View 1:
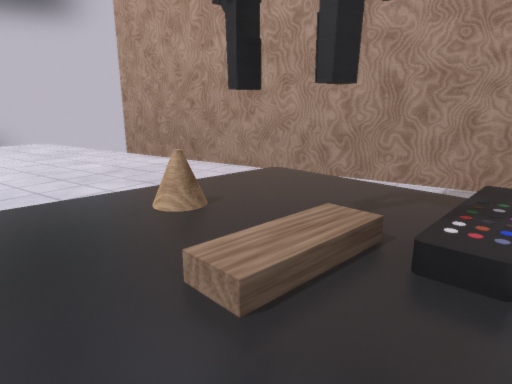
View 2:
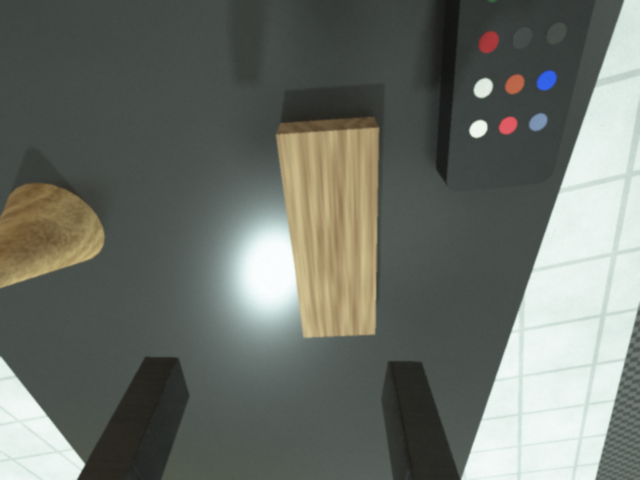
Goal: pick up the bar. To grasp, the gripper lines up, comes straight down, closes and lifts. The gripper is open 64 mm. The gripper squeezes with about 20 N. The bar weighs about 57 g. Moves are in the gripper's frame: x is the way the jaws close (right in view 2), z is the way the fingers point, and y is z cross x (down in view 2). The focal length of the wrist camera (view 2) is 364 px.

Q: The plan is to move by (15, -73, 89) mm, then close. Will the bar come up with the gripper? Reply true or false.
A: false
